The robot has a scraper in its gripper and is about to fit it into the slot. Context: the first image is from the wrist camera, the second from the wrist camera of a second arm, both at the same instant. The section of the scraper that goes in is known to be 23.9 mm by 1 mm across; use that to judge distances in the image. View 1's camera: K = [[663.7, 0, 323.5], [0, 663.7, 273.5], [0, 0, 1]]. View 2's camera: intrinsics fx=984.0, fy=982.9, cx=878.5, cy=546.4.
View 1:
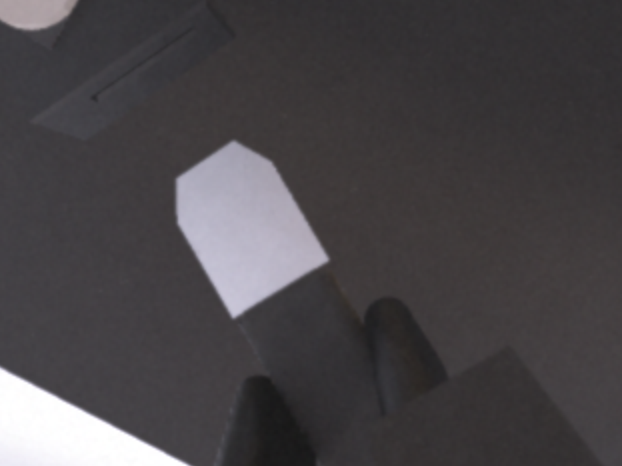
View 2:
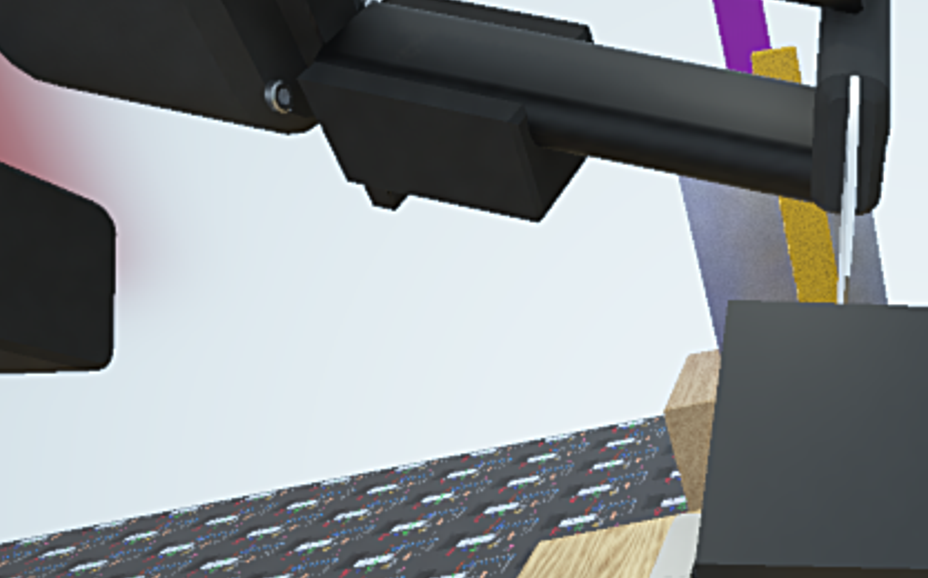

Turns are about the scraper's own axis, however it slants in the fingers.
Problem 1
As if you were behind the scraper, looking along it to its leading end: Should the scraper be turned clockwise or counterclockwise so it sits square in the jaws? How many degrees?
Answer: Clockwise, 3 degrees
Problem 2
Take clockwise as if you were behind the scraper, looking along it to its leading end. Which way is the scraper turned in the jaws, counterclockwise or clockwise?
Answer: Counterclockwise
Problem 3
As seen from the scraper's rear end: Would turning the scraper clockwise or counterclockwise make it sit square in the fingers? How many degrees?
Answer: Clockwise, 3 degrees
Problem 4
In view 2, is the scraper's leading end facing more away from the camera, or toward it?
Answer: Toward
